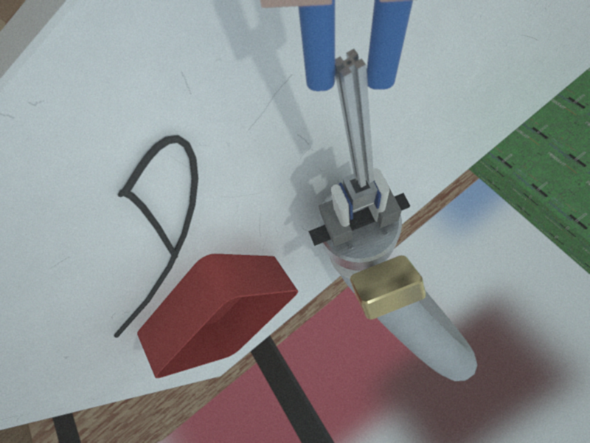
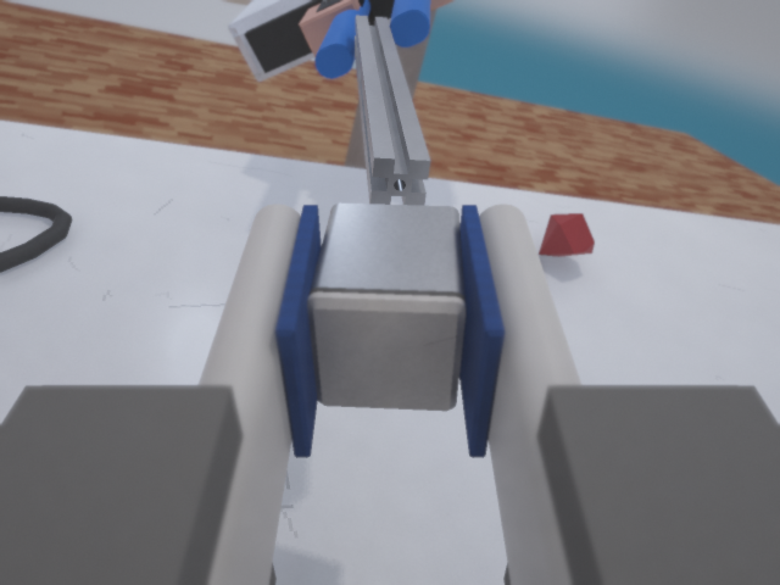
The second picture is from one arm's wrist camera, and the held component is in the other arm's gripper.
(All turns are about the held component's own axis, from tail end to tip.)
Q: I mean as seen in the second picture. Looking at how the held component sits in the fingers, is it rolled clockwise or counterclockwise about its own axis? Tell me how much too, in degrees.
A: clockwise, 28°

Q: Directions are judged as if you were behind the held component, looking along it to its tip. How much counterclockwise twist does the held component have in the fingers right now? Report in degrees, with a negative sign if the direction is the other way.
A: 28

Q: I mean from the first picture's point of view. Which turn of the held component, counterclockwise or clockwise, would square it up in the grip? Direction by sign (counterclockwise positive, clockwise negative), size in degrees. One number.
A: -28

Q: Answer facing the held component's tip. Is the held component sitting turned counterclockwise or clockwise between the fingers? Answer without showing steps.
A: clockwise
